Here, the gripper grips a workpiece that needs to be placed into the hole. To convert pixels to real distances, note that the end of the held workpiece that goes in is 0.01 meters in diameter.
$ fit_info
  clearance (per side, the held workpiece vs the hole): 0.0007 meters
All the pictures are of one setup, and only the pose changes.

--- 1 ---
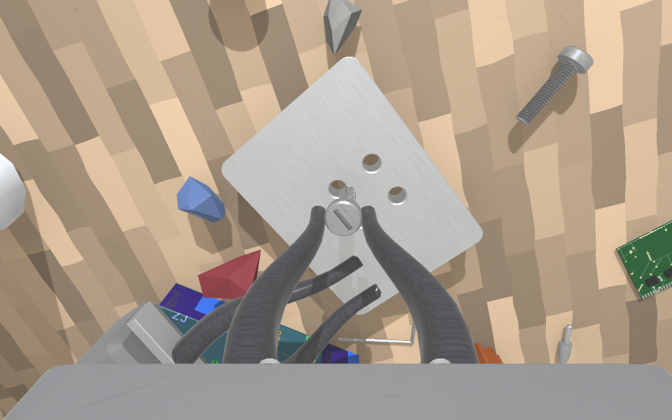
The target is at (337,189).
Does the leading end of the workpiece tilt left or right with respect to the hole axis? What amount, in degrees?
Right, 3°

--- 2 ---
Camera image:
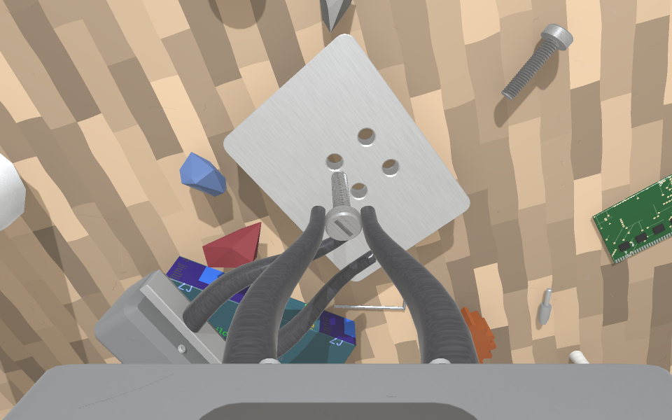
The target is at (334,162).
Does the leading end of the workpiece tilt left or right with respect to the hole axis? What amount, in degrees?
Left, 2°

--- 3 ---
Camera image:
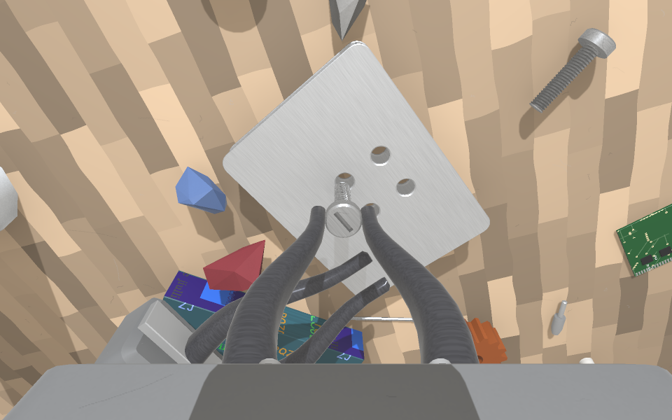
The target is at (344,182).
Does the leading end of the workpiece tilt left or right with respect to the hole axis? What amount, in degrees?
0°

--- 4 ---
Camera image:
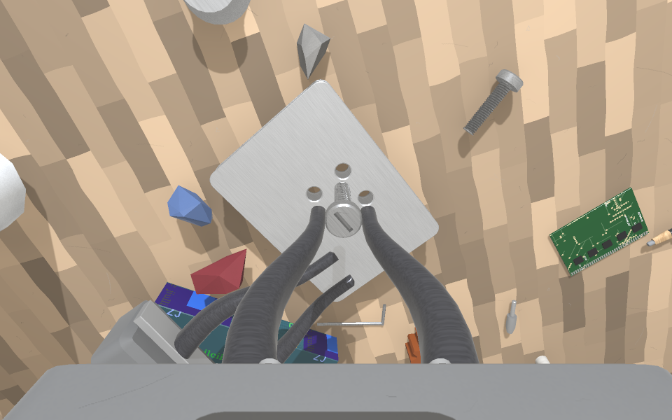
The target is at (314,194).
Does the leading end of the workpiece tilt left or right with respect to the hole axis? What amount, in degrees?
Right, 3°

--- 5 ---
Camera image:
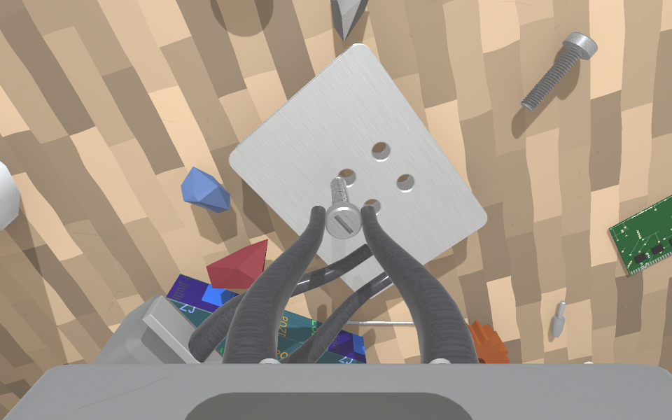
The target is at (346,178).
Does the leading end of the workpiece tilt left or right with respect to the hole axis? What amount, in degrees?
Left, 1°

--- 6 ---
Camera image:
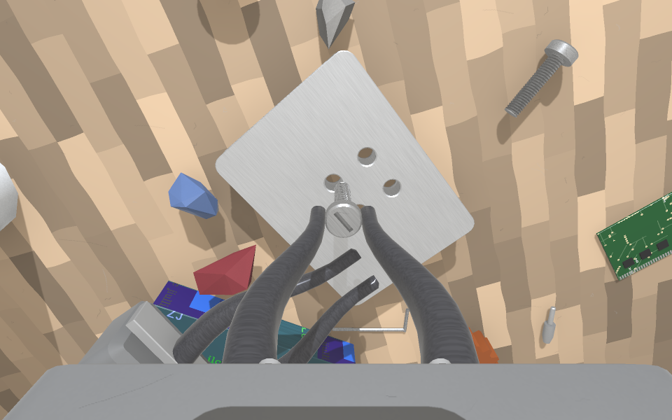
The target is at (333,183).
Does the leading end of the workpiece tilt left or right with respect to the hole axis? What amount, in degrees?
Right, 2°

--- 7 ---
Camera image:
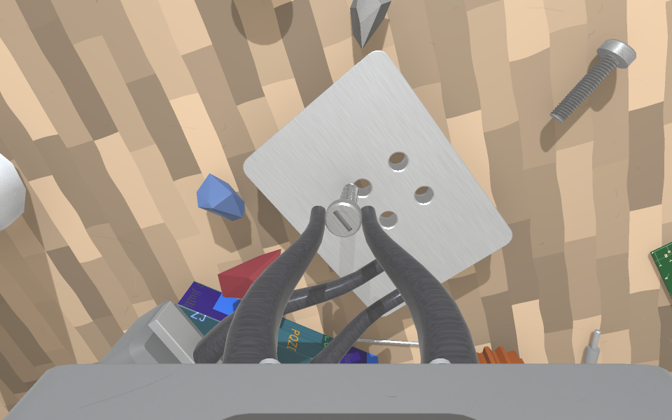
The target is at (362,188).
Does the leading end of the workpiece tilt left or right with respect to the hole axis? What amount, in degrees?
Right, 4°

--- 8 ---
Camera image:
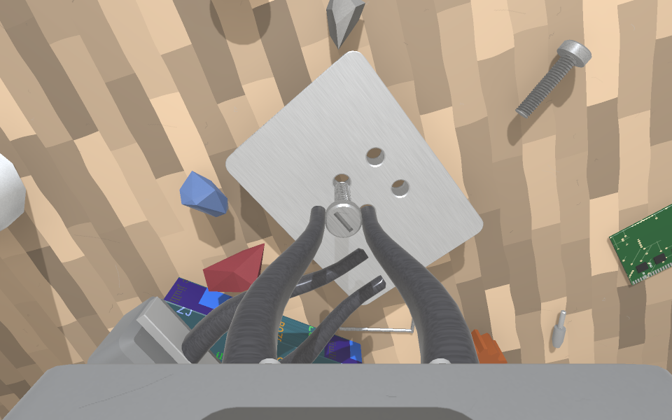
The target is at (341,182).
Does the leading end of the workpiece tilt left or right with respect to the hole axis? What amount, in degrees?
0°
